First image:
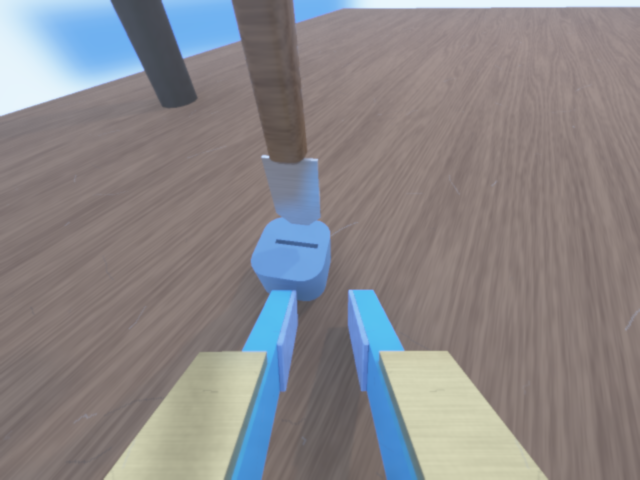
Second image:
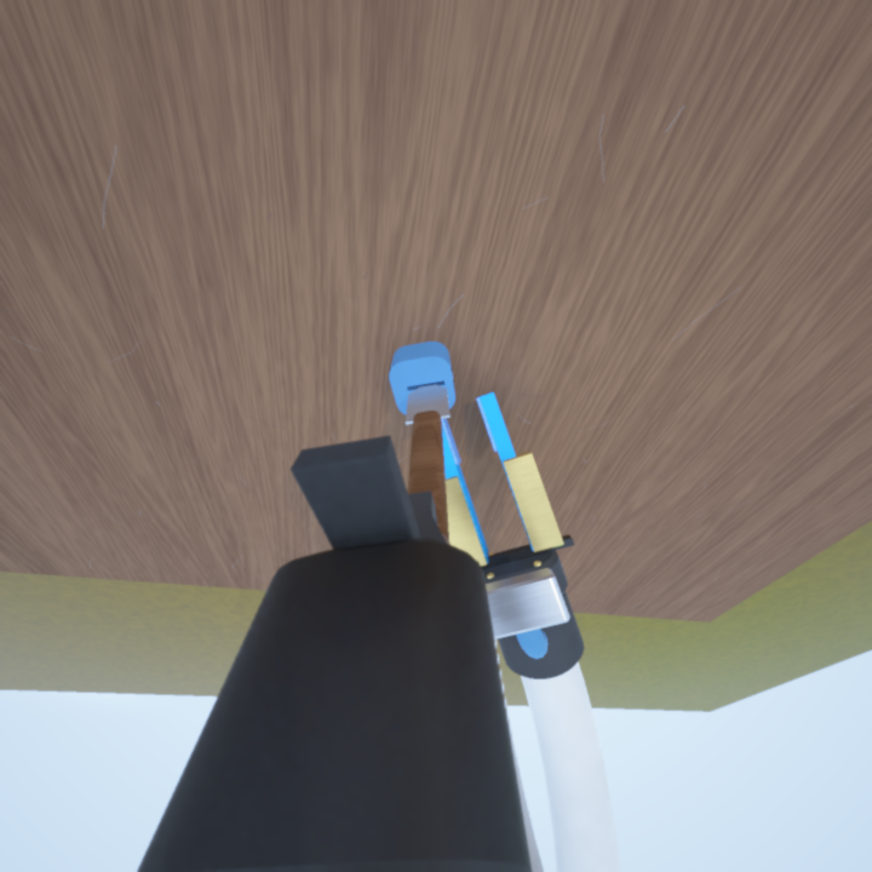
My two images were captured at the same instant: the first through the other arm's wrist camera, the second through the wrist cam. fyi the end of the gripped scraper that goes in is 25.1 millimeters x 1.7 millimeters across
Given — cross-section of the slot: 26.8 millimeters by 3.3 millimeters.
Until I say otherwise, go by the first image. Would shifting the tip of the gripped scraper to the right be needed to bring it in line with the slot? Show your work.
Tip at (300, 224), slot at (296, 243)
Gap along the axis ≈ 11.8 mm
Pushed straight in, it lands at (302, 237)
Its miss has a component of 7.3 px to the right
Scale that way ≈ 1.63 px/mm
Offset = 7.3 / 1.63 = 4.5 mm
So: No
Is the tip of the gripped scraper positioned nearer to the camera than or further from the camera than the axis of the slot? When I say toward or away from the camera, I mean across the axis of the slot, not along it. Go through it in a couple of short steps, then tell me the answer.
The first image: tip at (300, 224), slot at (296, 243)
The second image: tip at (427, 386), slot at (425, 385)
Let g be the gap along the axis, d the offset away from the first image's camera, and s the offset to the right in the first image
s ≈ 4.5 mm
In the first image it looks 10.5 mm out along the axis: 0.62 g + 0.78 d - 0.02 s = 10.5
In the second image it looks 0.3 mm out along the axis: 0.47 g - 0.71 d - 0.51 s = 0.3
Solving: g = 11.8 mm, d = 4.2 mm
So: Further
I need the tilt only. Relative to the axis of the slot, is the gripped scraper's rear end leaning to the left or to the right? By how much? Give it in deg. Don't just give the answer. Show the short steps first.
Tip at (300, 224)
50 mm back along its center line: (285, 137)
If it were straight, that would be at (283, 139)
The difference has a component of 2.3 px to the right
At about 2.52 px/mm, that's 2.3 / 2.52 = 0.9 mm
Its rear end leans asin(0.9 / 50) = 1° that way, so its tip points to the left
So: Right, 1°
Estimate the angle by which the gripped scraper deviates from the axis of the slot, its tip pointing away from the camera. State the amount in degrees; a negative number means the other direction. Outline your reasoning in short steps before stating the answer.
If it were straight, the gripped scraper would be seen about 43° from end-on
It's seen about 44° from end-on
Its rear end leans 44 - 43 = 1° further from the camera, so its tip points nearer to the camera
So: -1
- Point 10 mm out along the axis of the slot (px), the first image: (293, 233)
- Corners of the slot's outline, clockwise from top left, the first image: (276, 239), (318, 244), (317, 248), (274, 243)
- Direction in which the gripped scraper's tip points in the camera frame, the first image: [0.04, 0.64, 0.77]
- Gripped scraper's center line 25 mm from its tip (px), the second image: (427, 405)
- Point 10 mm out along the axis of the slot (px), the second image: (425, 392)
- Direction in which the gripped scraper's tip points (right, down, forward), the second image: [-0.02, -0.58, 0.81]
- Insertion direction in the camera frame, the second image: [-0.02, -0.61, 0.80]
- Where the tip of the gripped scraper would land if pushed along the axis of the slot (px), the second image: (427, 378)
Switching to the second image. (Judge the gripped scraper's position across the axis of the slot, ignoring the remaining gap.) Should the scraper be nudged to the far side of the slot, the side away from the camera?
Yes
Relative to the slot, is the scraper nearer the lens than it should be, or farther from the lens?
Nearer
